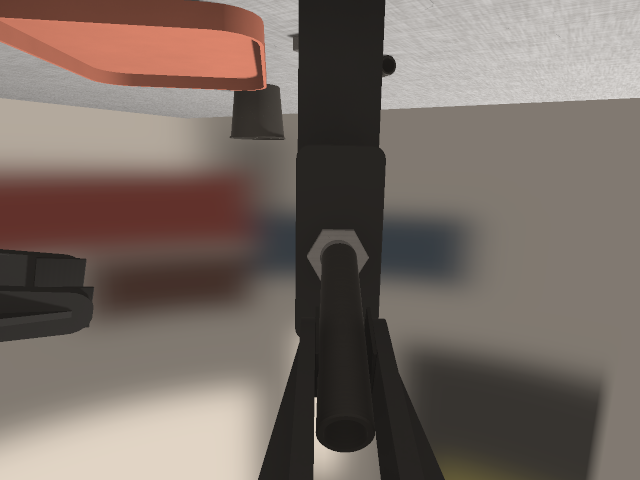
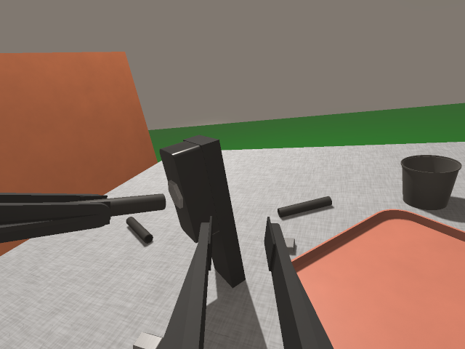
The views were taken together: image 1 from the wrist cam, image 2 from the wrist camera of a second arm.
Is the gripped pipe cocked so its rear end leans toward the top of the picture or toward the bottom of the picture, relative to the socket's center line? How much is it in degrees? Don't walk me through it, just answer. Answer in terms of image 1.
Down, 18 deg
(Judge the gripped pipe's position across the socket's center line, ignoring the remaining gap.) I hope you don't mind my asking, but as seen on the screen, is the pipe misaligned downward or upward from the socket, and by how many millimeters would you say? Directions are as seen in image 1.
Upward, 2.3 mm
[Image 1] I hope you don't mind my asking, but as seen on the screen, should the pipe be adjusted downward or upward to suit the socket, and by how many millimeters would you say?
Downward, 2.3 mm
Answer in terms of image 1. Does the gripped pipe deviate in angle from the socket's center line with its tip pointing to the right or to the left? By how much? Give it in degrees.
Right, 2 deg
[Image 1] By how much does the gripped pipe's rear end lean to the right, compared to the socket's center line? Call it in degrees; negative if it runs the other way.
-2
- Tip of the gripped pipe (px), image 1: [339, 258]
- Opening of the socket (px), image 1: [337, 257]
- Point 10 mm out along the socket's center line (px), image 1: [339, 262]
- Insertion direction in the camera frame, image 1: [-0.02, -0.19, 0.98]
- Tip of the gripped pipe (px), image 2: [163, 201]
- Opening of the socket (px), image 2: [173, 195]
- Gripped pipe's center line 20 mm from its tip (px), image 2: [141, 204]
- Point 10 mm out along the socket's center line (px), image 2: [163, 198]
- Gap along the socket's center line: 11.6 mm
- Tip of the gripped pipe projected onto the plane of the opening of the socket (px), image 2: [174, 197]
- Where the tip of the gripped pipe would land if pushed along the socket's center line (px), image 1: [338, 252]
